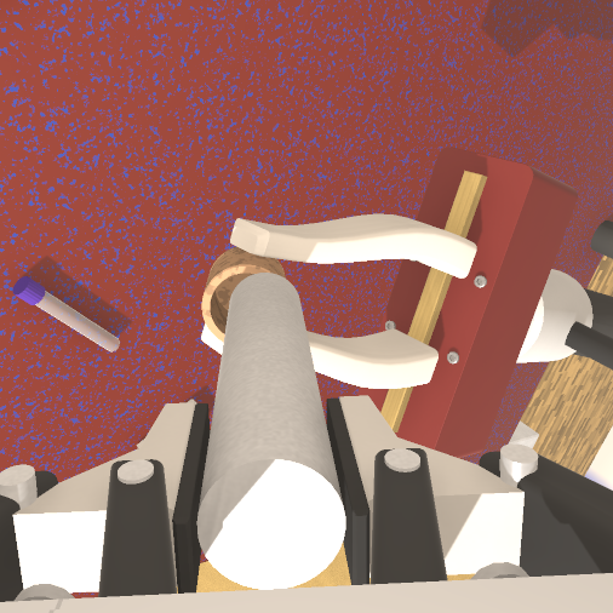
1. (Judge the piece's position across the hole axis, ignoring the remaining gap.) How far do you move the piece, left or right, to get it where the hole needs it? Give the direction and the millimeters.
5.3 mm left
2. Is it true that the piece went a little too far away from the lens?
No
